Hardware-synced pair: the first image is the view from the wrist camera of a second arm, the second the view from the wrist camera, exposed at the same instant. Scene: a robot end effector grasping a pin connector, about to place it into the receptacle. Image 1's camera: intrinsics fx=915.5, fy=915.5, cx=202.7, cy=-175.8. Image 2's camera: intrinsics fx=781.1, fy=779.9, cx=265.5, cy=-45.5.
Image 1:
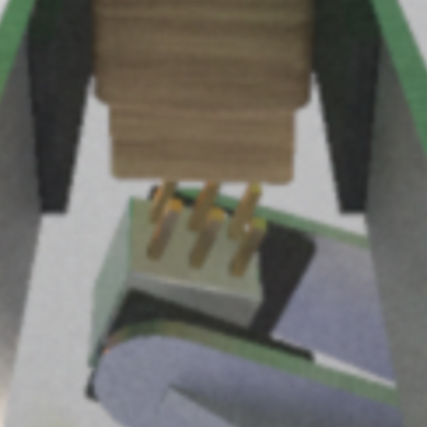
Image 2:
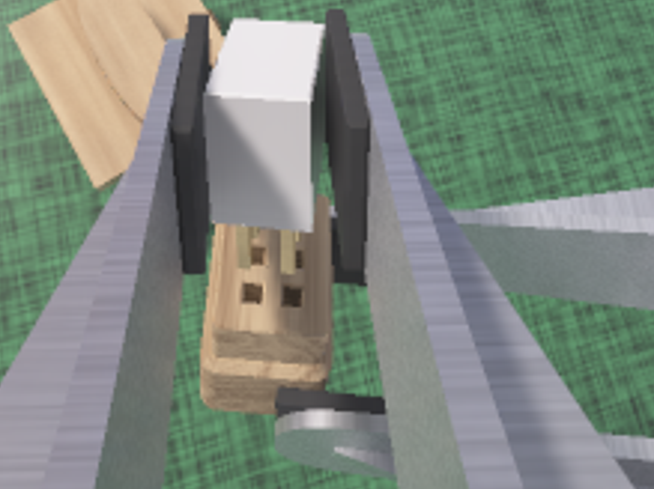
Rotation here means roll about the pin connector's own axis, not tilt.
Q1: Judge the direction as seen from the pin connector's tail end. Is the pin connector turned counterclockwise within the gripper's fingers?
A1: no

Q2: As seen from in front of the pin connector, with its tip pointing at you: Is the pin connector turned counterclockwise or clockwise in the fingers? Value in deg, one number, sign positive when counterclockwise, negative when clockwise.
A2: +10

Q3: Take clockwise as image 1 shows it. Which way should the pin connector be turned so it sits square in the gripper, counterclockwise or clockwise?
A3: clockwise
